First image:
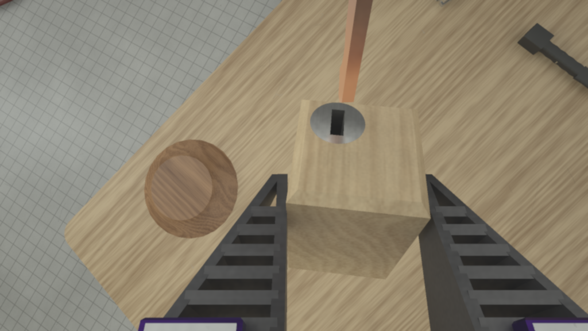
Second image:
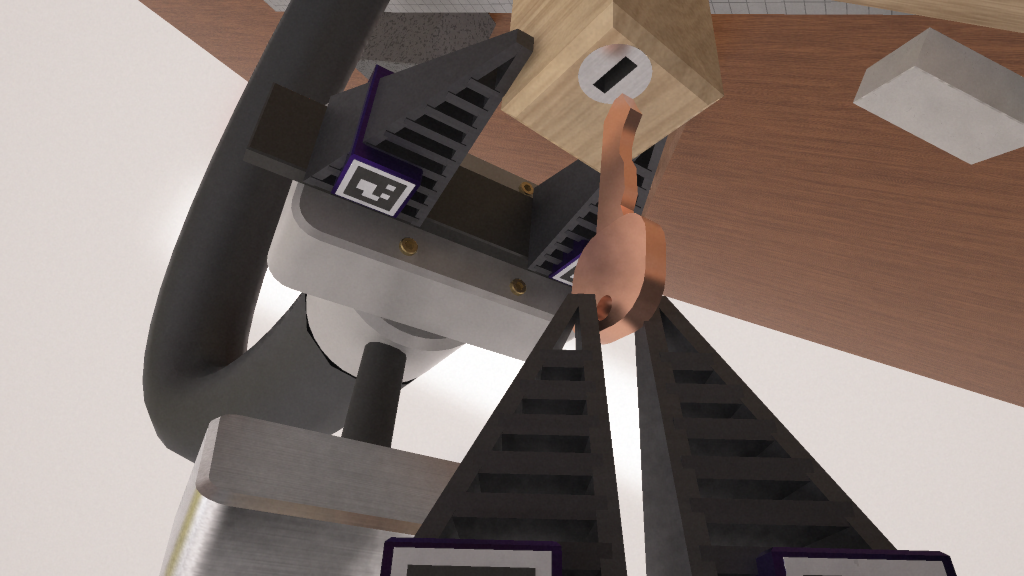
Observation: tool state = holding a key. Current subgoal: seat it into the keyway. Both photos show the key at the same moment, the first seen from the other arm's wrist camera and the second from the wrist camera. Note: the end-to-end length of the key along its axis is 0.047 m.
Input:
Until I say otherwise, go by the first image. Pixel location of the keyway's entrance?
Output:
(337, 122)

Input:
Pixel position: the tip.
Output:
(344, 97)

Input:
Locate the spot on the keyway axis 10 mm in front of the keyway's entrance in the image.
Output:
(342, 92)

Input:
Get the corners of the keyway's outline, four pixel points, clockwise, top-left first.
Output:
(331, 109), (344, 110), (343, 136), (329, 134)

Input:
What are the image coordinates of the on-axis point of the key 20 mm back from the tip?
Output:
(355, 25)

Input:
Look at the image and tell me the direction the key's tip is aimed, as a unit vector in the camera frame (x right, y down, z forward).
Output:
[0.02, 0.51, 0.86]

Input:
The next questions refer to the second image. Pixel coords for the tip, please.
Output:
(623, 100)

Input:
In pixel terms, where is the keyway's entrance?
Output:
(614, 75)

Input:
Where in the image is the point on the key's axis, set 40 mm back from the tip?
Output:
(614, 290)

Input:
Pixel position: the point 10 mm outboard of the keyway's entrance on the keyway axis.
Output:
(615, 112)

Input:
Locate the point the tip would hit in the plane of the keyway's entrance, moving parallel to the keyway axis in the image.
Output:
(622, 73)

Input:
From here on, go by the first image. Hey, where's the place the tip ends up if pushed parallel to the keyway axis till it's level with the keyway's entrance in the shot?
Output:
(341, 118)

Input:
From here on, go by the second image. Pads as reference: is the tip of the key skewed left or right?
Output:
right

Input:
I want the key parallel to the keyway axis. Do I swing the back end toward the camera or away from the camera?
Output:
toward

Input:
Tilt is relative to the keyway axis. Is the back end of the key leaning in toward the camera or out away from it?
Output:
away

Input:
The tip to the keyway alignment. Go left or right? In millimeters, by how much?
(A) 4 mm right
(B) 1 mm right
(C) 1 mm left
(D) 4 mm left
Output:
C

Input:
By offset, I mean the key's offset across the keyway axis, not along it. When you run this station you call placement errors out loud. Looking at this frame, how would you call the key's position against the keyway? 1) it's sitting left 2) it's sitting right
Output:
2

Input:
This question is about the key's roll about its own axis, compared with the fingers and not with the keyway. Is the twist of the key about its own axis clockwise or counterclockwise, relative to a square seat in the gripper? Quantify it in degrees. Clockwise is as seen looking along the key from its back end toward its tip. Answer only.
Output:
clockwise, 29°

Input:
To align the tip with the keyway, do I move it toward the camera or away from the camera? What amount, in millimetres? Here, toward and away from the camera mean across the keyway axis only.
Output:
0 mm

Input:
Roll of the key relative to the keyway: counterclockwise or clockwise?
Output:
counterclockwise
